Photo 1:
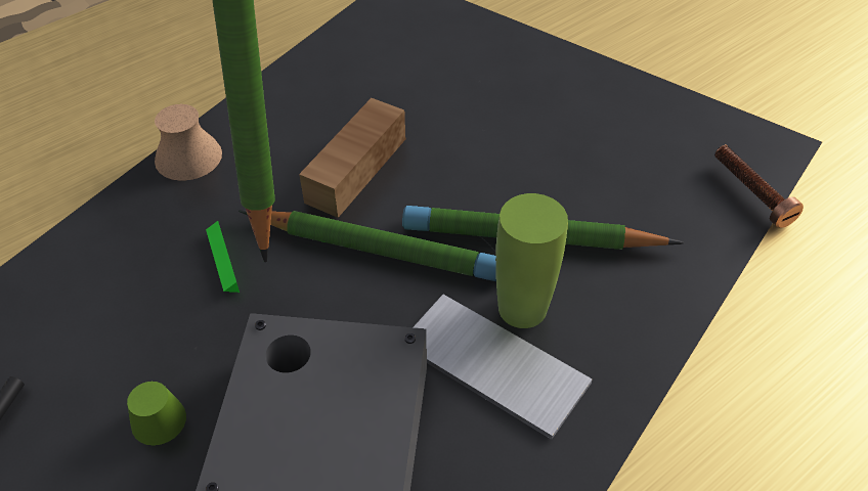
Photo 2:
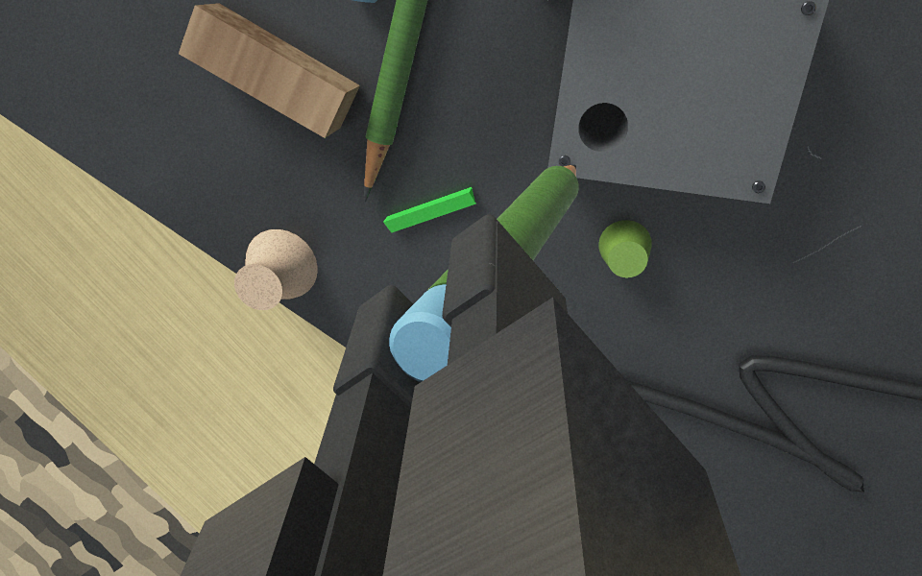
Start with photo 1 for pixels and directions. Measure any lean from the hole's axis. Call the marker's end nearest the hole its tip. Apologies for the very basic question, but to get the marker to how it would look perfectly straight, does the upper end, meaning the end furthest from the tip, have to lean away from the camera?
No
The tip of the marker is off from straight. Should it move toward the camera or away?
away
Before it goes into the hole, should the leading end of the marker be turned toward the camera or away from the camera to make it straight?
away
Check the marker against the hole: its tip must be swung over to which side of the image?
Right
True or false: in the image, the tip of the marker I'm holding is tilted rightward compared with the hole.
False
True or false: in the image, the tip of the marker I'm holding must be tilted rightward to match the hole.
True
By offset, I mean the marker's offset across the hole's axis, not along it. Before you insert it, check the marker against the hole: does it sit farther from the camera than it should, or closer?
Farther
